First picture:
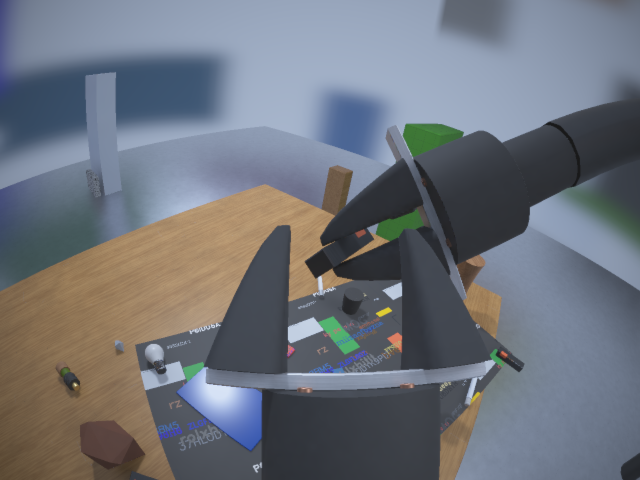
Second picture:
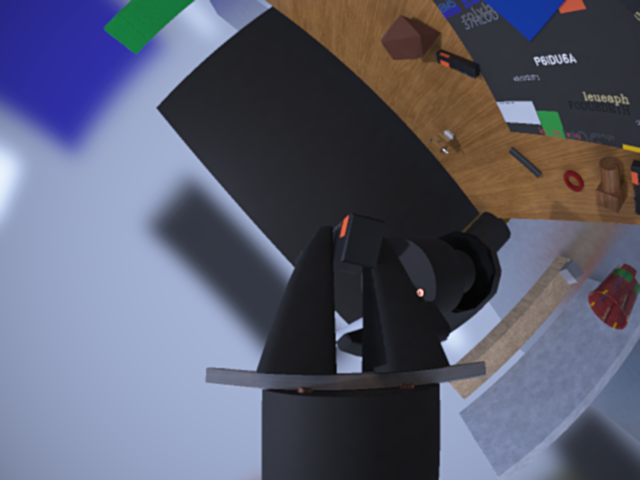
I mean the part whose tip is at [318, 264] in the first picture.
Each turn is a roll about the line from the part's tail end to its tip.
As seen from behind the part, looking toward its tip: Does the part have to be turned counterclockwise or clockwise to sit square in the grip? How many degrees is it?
counterclockwise, 12°

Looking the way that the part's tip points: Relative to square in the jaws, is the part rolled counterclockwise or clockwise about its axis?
clockwise

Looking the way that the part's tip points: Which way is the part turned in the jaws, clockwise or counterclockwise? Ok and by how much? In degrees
clockwise, 12°

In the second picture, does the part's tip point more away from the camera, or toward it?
away
